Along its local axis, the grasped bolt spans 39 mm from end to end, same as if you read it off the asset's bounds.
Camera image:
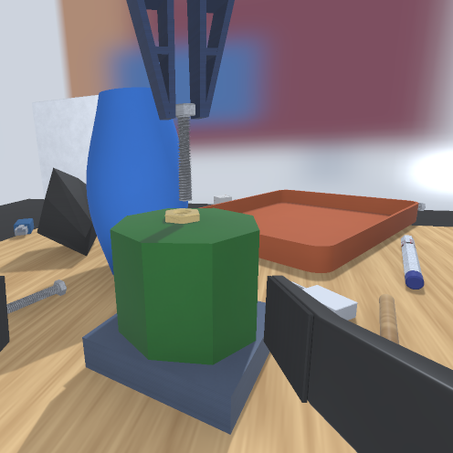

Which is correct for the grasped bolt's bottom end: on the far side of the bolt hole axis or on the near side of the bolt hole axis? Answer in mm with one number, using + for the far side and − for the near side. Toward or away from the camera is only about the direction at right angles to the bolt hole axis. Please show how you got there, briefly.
Tip at (185, 200), bolt hole at (181, 211)
Gap along the axis ≈ 6.1 mm
Pushed straight in, it lands at (185, 213)
Its miss has a component of 2.2 px to the near side
Scale that way ≈ 0.49 px/mm
Offset = 2.2 / 0.49 = 4.5 mm
Final answer: -4.5
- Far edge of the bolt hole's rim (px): (182, 210)
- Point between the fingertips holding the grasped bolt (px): (183, 118)
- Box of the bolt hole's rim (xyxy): [174, 210, 189, 213]
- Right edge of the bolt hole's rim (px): (189, 211)
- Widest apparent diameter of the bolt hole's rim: 15 px
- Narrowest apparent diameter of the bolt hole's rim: 3 px
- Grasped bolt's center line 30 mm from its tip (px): (183, 127)
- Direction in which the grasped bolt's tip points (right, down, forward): [0.05, 0.97, 0.24]
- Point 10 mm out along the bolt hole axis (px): (181, 189)
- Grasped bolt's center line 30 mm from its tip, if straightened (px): (183, 127)
